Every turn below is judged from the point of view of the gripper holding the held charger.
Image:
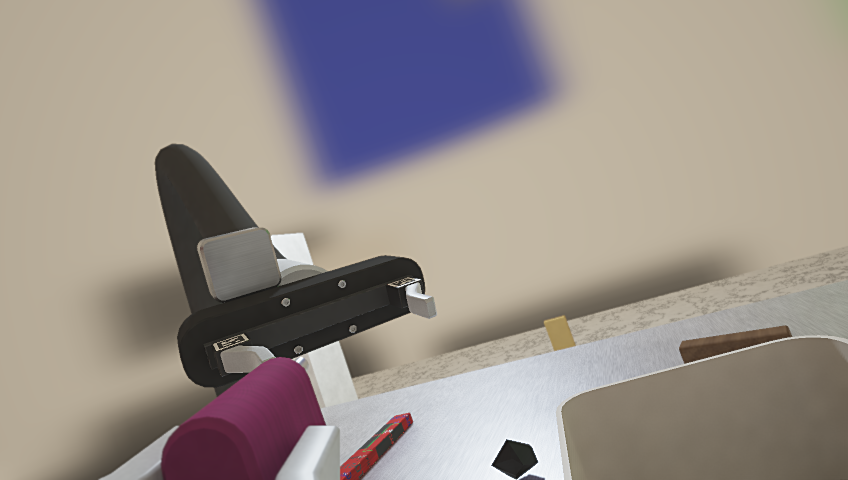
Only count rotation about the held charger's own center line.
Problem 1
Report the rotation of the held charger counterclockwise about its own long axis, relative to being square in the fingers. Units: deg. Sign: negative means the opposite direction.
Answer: +19
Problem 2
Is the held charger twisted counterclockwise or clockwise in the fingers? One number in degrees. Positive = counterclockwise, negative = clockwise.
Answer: +19
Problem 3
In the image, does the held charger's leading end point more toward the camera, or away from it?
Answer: away
